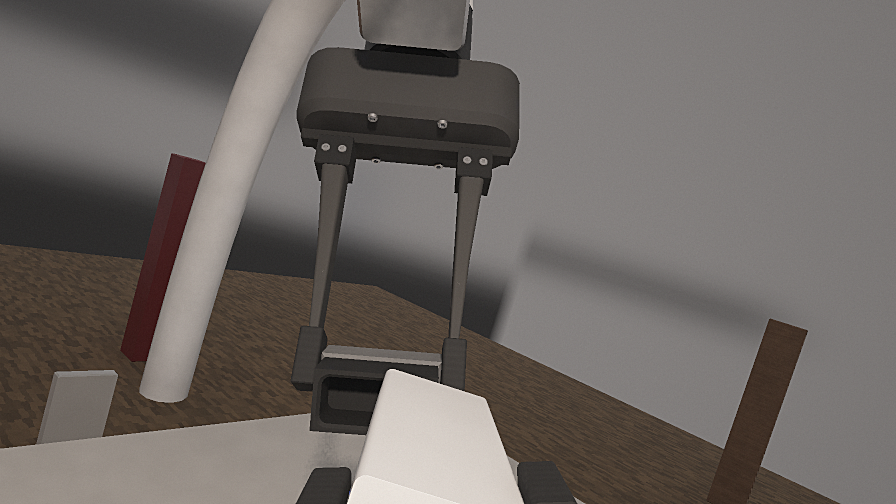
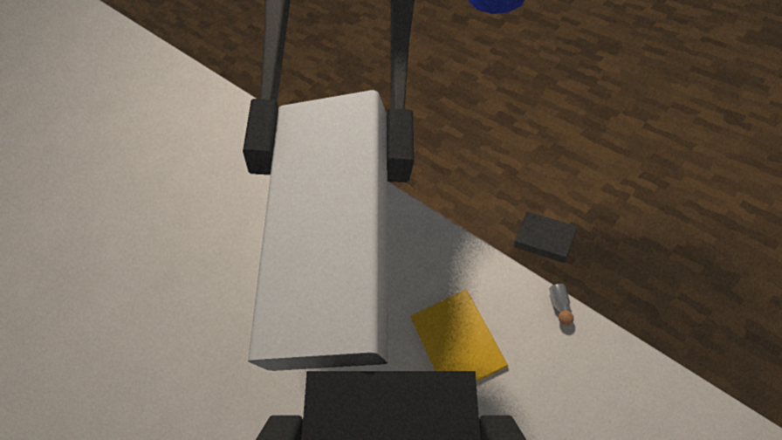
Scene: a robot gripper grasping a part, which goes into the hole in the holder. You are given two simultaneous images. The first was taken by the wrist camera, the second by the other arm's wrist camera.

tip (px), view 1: (431, 404)
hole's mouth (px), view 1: (374, 404)
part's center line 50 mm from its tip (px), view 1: (433, 454)
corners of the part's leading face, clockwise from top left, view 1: (387, 367), (488, 399), (474, 440), (374, 409)
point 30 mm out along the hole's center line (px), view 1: (365, 431)
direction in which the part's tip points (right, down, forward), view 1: [-0.04, -0.03, 1.00]
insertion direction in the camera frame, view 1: [-0.03, -0.03, 1.00]
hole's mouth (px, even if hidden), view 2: (390, 379)
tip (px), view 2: (318, 362)
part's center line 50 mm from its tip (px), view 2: (327, 216)
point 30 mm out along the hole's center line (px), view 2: (390, 285)
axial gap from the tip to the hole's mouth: 4 mm
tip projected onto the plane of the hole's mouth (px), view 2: (317, 377)
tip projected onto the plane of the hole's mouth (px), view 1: (431, 400)

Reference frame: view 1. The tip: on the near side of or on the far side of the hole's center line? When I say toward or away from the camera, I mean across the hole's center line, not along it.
near side

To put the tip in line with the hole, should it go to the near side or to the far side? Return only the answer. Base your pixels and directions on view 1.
far side

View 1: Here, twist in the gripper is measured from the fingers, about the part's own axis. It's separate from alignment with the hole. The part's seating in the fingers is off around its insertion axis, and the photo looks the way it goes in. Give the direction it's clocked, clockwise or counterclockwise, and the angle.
clockwise, 19.3°

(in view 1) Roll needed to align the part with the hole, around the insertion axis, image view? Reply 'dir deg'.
ccw 13.3

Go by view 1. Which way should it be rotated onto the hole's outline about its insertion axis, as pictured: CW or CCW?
CCW

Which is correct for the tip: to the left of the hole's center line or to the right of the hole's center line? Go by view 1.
right

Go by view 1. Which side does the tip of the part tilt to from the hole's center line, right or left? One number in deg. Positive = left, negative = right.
0.5

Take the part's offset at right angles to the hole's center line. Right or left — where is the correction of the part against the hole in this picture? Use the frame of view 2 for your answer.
Right

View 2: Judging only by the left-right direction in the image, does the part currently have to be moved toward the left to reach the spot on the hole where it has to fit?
No

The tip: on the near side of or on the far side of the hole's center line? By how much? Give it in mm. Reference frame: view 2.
near side, 2 mm

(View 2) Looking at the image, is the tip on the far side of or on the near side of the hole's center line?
near side
